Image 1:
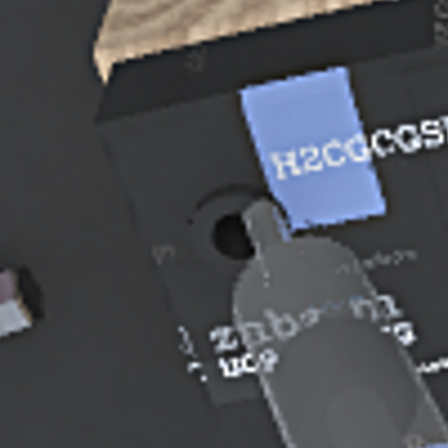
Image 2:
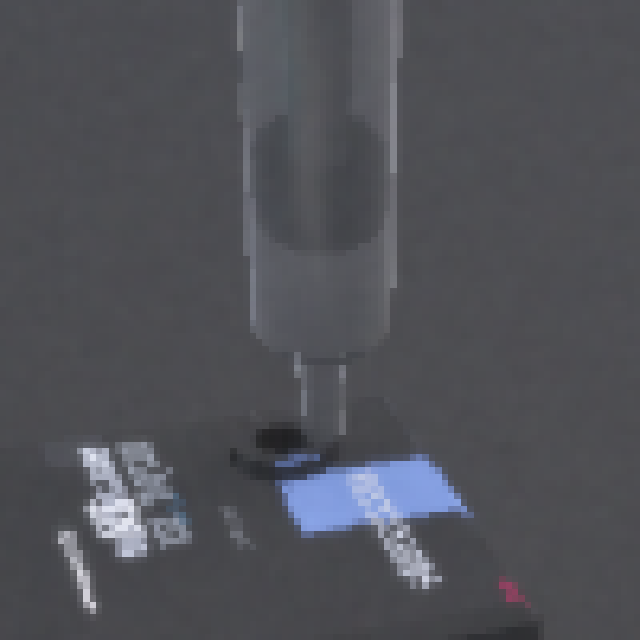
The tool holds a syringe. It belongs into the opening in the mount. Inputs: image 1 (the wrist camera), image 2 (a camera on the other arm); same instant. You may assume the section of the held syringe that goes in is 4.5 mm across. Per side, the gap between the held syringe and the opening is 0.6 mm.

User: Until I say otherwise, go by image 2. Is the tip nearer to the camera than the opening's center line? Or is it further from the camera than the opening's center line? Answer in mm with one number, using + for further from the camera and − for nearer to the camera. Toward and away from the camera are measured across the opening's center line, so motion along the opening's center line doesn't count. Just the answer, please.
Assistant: -3
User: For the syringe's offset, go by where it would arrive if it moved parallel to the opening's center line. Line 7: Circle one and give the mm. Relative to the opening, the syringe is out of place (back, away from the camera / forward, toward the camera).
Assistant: Forward, toward the camera, 3 mm
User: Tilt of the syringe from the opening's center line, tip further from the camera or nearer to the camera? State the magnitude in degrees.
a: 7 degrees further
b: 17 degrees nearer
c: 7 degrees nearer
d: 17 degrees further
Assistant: d
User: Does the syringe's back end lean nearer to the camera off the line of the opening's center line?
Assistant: Yes
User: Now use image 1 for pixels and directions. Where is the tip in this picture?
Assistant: (262, 215)
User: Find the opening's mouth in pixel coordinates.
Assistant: (239, 236)
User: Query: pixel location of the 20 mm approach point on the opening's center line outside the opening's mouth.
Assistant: (223, 358)
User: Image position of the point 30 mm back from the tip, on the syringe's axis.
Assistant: (347, 396)
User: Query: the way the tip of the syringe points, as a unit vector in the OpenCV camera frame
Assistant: [-0.31, -0.58, 0.75]
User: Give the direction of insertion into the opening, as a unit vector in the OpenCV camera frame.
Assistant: [-0.02, -0.62, 0.78]
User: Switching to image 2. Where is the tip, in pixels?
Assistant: (322, 431)
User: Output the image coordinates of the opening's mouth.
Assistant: (282, 439)
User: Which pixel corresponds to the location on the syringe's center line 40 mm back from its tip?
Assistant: (318, 70)
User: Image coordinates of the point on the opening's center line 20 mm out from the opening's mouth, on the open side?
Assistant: (273, 243)
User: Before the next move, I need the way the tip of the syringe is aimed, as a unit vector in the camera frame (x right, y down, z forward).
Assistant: [-0.07, 0.60, 0.79]
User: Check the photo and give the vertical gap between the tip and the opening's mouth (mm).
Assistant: 2 mm
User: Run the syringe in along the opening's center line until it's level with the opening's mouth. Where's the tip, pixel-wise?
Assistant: (323, 450)
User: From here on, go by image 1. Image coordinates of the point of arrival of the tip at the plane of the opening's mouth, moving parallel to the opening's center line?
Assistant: (263, 204)
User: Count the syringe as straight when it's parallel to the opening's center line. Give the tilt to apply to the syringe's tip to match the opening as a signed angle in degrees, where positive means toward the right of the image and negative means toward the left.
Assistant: +17°
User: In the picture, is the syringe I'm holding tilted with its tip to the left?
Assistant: Yes
